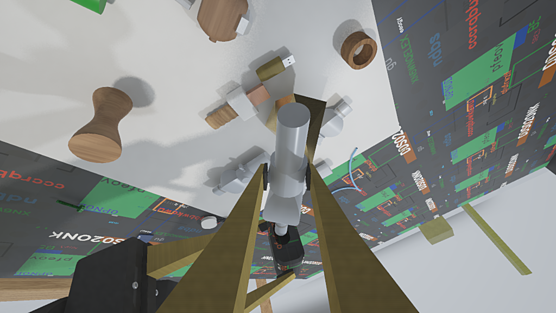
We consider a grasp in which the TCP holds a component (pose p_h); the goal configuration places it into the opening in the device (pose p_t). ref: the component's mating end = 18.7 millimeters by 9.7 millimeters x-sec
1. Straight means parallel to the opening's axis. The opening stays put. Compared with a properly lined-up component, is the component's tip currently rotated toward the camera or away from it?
The tip is rotated 6° toward the camera.
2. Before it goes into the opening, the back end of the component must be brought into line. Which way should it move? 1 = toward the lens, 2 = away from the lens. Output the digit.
1
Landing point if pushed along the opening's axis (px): (281, 229)
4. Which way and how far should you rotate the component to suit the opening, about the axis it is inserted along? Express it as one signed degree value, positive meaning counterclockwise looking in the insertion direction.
+24°
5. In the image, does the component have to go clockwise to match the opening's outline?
No.
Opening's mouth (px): (281, 232)
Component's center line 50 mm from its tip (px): (286, 184)
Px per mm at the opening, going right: 1.2
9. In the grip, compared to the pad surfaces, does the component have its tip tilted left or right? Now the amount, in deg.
Left, 5°
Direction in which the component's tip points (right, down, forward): [-0.07, 0.76, 0.64]
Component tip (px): (281, 226)
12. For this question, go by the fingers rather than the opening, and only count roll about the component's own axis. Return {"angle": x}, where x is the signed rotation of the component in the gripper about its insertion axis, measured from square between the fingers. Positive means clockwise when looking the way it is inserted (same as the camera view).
{"angle": 9}
